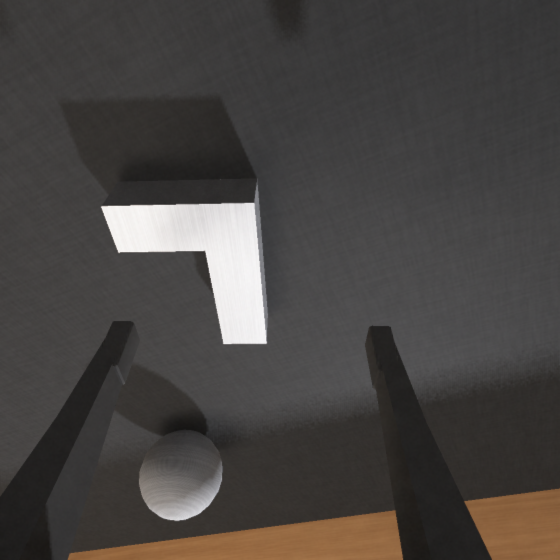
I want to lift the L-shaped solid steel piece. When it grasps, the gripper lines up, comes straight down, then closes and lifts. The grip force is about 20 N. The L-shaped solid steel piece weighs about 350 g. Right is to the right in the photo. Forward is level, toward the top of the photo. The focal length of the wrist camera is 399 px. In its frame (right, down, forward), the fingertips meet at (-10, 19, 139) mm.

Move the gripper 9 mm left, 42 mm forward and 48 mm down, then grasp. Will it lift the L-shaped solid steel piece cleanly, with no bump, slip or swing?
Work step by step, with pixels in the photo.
Open fingertips: (122, 158) and (338, 162)
Their height above the table: 5 mm
Way in: clear.
Between the pads: nothing. They close 5 mm to the side of it.
Answer: No
